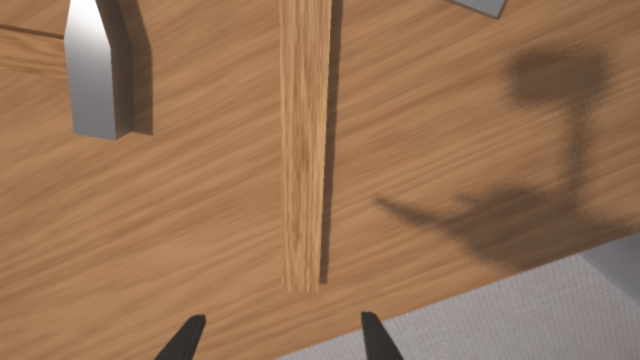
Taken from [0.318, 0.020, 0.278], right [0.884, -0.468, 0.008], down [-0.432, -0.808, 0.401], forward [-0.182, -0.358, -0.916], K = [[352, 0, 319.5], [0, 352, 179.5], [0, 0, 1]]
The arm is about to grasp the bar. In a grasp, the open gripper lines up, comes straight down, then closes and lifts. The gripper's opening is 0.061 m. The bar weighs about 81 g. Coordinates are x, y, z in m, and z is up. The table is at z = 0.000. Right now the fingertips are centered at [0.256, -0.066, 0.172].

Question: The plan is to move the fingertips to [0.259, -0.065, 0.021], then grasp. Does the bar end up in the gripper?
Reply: No

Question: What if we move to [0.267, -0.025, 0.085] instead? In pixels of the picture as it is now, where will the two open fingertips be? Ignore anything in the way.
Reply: [223, 147] and [329, 146]

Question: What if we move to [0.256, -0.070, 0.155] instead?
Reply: [221, 294] and [359, 291]

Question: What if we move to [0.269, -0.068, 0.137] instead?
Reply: [250, 254] and [377, 252]

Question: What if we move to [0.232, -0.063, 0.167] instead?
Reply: [156, 325] and [302, 322]
